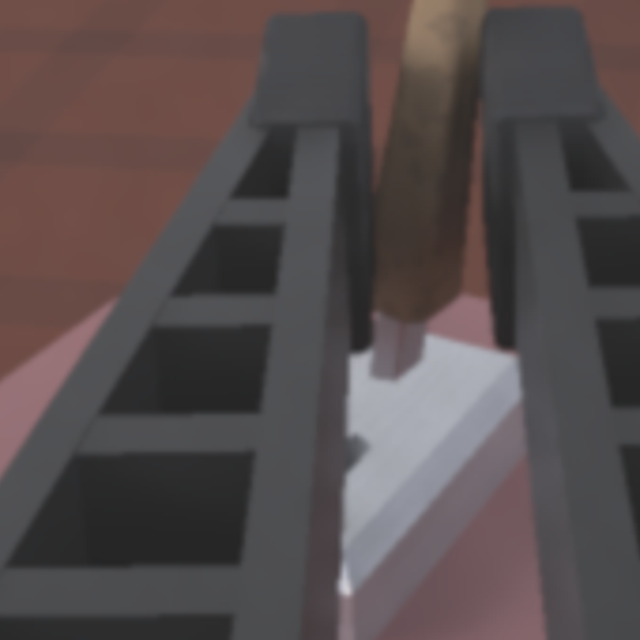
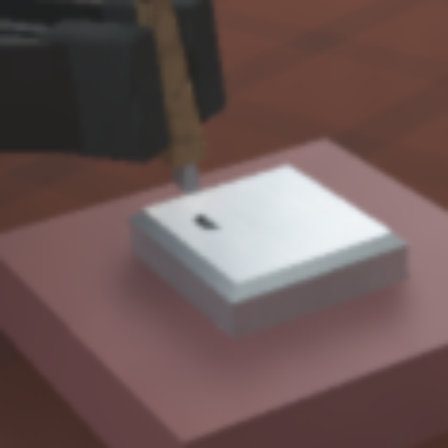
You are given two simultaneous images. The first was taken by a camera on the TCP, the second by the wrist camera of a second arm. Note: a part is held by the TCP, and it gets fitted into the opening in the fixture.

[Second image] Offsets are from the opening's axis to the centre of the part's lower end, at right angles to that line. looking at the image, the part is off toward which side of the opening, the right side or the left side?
the left side

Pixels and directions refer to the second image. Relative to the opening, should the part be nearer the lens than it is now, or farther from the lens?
Farther

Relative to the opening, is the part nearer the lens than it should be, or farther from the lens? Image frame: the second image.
Nearer

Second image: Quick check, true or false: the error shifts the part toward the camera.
True

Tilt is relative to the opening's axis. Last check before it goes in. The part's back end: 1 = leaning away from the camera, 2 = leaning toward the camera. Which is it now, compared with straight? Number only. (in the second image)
2

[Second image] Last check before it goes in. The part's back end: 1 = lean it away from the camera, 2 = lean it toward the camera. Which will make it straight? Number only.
1

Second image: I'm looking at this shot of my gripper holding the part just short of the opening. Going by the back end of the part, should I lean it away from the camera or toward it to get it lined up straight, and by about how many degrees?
Away from the camera, 8°

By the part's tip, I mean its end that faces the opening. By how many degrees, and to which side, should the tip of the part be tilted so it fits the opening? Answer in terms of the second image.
5° to the left

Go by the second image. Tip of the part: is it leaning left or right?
Right.
